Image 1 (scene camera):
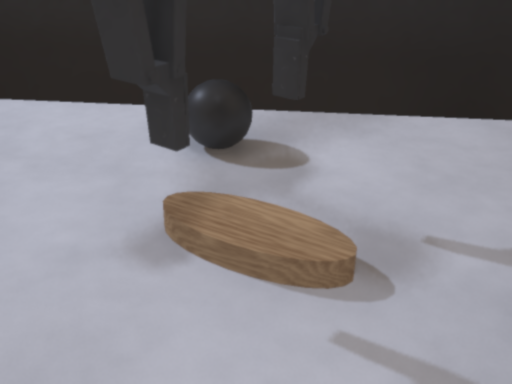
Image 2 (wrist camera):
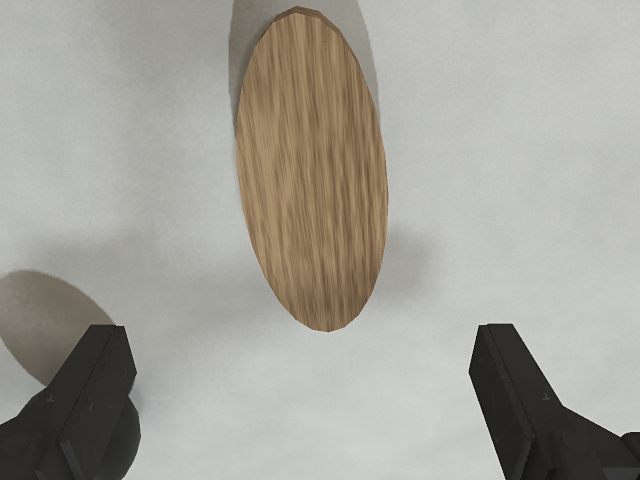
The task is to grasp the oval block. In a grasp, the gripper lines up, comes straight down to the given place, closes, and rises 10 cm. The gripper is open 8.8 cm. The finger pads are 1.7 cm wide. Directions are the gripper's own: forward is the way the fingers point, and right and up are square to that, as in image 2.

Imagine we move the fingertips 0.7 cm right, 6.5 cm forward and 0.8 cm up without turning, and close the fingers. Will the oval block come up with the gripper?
Yes.

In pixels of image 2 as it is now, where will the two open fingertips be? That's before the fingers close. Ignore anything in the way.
(204, 203) and (448, 203)

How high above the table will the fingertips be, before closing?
0.6 cm

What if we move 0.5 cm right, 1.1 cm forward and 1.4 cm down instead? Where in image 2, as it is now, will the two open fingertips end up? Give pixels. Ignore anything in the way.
(171, 358) and (473, 357)
